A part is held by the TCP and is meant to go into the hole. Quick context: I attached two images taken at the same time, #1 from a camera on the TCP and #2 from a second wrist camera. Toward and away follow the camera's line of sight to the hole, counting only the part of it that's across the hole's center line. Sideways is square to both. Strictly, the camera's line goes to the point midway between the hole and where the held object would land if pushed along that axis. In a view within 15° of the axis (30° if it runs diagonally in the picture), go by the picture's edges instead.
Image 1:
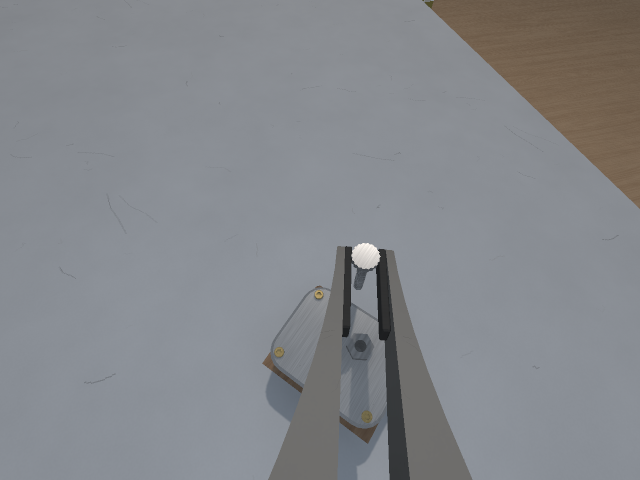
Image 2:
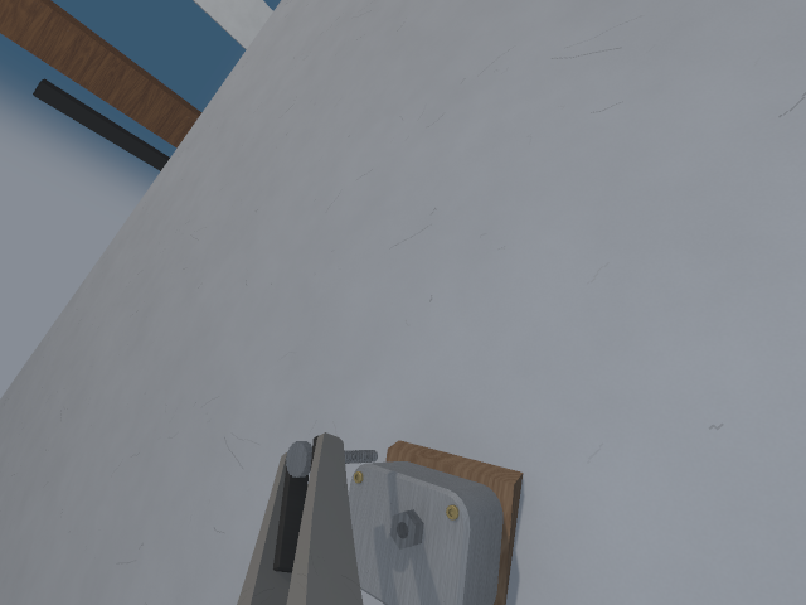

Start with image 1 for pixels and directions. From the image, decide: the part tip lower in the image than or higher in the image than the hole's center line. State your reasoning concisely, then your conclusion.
Tip at (358, 285), hole at (360, 345)
Gap along the axis ≈ 3.8 mm
Pushed straight in, it lands at (357, 288)
Its miss has a component of 57.3 px up in the image
Scale that way ≈ 2.41 px/mm
Offset = 57.3 / 2.41 = 23.8 mm
=> higher

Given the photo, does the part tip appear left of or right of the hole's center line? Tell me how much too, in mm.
0.0 mm

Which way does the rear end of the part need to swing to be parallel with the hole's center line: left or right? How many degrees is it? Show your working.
Tip at (358, 285)
30 mm back along its center line: (365, 258)
If it were straight, that would be at (365, 258)
The difference has a component of 0.0 px right
At about 2.96 px/mm, that's 0.0 / 2.96 = 0.0 mm
Its rear end leans asin(0.0 / 30) = 0° that way
=> 0°
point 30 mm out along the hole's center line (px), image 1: (368, 332)
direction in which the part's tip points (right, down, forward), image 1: [0.03, 0.44, 0.90]
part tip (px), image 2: (374, 455)
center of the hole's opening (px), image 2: (402, 530)
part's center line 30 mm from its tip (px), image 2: (302, 458)
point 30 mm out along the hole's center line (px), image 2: (329, 549)
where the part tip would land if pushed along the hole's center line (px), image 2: (381, 455)
